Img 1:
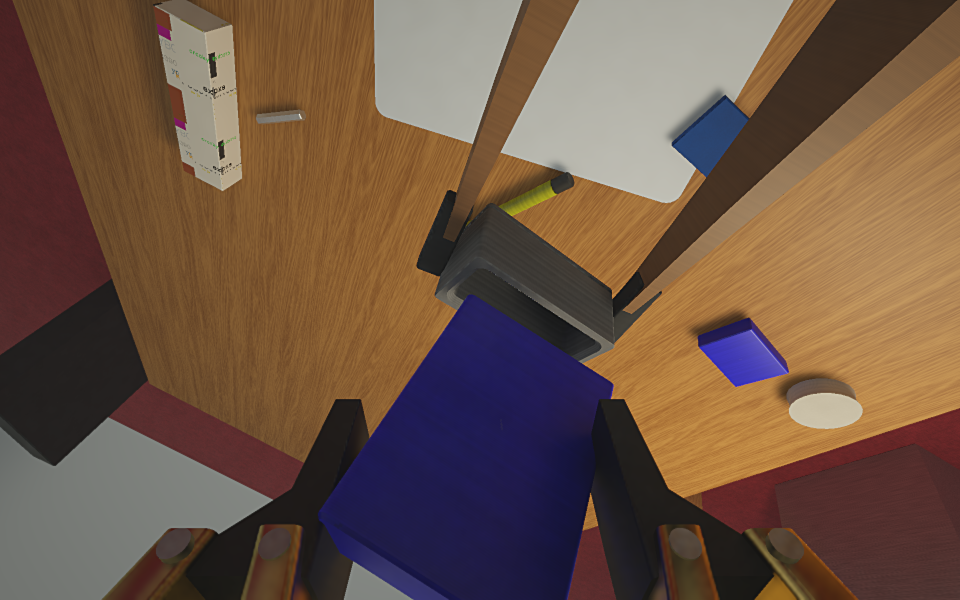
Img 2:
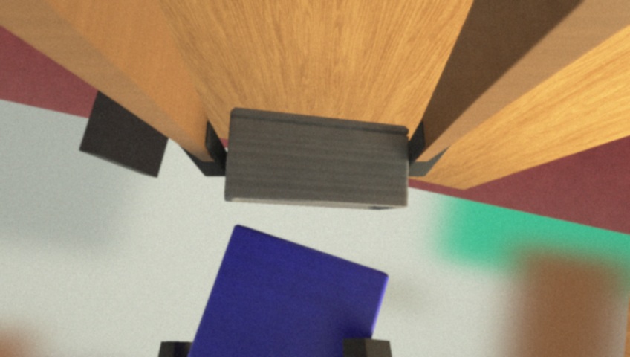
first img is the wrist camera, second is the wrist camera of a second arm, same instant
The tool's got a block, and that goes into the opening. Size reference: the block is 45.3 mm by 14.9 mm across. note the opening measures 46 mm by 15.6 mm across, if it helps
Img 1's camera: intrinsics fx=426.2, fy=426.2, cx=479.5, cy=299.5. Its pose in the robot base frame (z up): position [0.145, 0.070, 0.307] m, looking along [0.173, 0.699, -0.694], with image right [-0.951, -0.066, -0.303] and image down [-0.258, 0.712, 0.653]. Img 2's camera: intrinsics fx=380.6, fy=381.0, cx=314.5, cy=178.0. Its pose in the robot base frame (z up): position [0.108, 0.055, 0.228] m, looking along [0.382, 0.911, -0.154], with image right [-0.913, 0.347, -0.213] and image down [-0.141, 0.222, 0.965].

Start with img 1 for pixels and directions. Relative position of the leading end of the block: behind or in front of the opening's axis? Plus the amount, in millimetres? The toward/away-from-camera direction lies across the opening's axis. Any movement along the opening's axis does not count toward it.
4 mm in front
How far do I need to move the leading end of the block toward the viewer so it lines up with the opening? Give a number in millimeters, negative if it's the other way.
-4
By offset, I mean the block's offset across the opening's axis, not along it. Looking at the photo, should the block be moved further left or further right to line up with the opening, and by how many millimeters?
Further left, 2 mm
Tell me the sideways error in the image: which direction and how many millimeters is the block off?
Right, 2 mm
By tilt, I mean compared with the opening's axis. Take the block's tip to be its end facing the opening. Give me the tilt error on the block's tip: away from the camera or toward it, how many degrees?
Away from the camera, 9°
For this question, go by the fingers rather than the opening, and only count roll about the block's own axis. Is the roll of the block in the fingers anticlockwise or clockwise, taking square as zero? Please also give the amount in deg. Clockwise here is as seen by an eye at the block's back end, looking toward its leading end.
24 degrees clockwise
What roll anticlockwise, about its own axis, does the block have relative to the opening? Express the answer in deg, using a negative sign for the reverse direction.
15
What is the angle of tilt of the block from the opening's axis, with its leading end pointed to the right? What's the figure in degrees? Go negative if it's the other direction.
13
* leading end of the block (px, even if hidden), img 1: [530, 351]
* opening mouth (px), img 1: [525, 322]
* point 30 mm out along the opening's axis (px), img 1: [514, 413]
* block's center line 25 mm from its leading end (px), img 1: [498, 424]
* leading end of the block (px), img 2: [311, 248]
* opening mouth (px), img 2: [312, 204]
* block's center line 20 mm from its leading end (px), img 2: [290, 316]
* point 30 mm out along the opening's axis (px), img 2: [308, 304]
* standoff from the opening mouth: 13 mm
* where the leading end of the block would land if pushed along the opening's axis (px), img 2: [313, 203]
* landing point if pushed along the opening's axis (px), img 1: [534, 314]
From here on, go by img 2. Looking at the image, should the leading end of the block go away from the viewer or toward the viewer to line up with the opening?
away
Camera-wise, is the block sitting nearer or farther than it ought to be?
nearer
